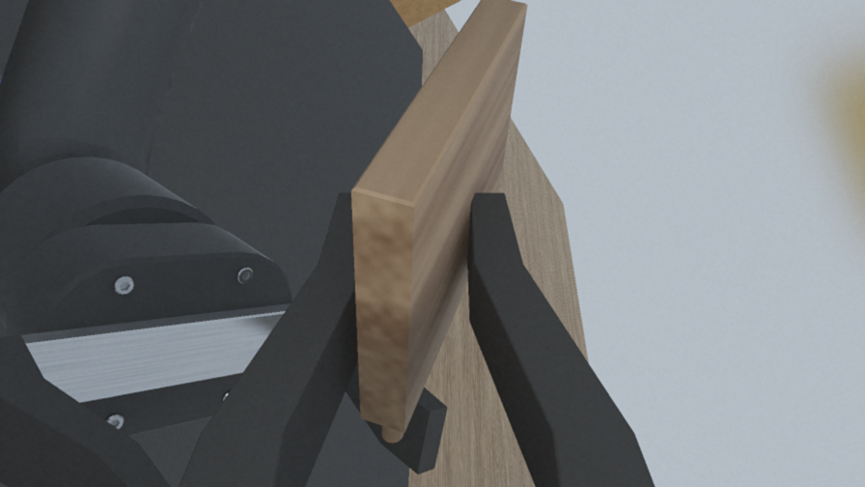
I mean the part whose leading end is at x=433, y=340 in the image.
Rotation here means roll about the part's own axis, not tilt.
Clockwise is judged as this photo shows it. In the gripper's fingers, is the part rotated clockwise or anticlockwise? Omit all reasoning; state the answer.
clockwise
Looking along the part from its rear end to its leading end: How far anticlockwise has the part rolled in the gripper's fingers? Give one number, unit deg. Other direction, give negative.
-19.0
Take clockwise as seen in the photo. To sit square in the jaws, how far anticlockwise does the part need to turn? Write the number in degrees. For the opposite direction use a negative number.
19.0
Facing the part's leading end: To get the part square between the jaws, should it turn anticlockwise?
no
